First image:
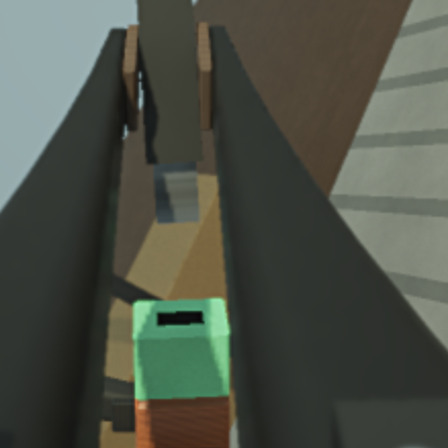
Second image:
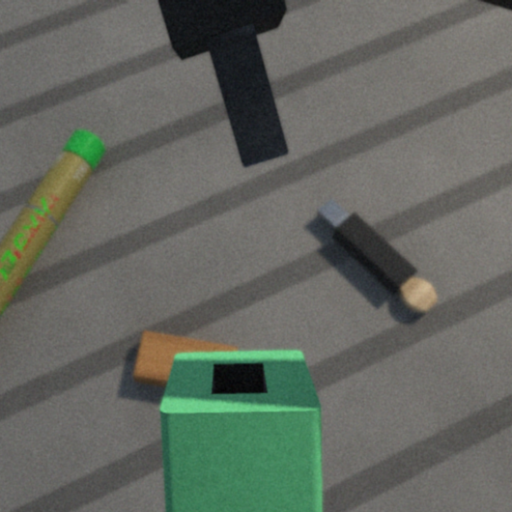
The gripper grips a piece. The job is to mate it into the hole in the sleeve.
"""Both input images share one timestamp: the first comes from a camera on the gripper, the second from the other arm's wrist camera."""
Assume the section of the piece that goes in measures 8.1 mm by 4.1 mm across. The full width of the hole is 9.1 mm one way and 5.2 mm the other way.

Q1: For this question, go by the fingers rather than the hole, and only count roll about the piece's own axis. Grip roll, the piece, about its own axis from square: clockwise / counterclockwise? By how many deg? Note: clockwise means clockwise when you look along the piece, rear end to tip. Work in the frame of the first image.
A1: counterclockwise, 1 degree

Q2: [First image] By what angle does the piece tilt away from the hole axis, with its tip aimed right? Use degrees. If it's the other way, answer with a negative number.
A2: 3

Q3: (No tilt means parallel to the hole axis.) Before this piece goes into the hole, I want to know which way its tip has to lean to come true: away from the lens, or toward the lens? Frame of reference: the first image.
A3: Away from the lens

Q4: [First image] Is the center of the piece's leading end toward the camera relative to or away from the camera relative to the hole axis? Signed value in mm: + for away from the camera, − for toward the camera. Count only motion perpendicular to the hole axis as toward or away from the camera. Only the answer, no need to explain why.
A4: -3.0

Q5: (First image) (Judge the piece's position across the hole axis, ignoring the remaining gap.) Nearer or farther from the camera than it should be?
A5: nearer

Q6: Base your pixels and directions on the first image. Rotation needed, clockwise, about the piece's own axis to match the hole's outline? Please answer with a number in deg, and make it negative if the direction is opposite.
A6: 0
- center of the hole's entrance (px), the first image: (180, 318)
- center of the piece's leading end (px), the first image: (178, 221)
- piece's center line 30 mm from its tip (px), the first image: (168, 60)
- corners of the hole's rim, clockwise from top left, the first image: (156, 312), (202, 310), (204, 324), (156, 326)
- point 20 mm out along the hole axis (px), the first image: (178, 219)
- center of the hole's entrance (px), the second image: (238, 377)
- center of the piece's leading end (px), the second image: (264, 159)
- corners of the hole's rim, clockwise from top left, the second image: (213, 363), (263, 362), (267, 393), (211, 394)
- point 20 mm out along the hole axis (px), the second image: (232, 171)
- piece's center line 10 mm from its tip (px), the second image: (233, 50)
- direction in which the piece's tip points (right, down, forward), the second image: [0.30, 0.93, 0.19]
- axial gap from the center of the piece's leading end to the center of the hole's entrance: 21.0 mm
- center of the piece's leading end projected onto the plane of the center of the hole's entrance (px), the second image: (269, 377)
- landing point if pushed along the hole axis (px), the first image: (180, 326)
